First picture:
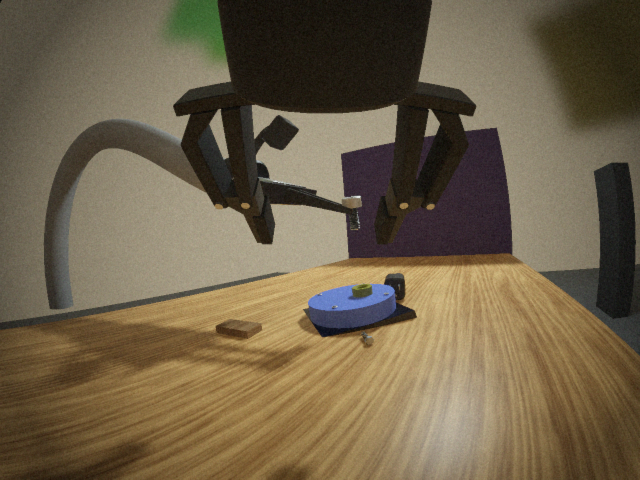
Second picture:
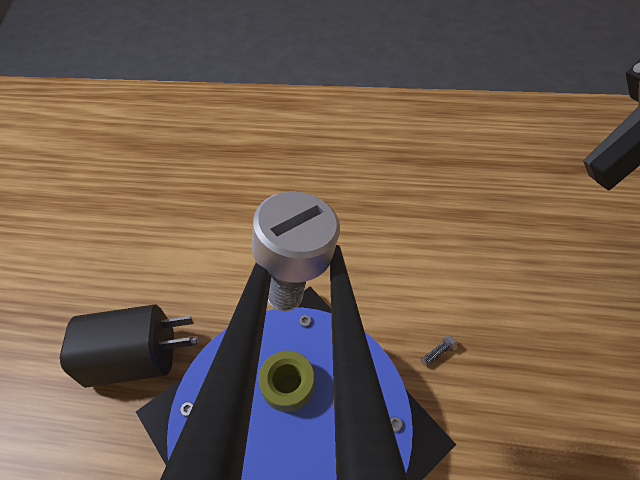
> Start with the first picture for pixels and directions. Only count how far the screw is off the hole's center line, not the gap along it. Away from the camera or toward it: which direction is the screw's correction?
Away from the camera.
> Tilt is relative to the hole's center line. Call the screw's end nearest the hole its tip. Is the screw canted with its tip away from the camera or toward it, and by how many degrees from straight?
Tip away from the camera, 10°
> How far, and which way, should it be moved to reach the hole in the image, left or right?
2 mm left
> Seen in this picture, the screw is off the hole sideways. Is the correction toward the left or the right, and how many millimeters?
Toward the left, 2 mm
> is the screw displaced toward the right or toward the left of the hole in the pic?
toward the right
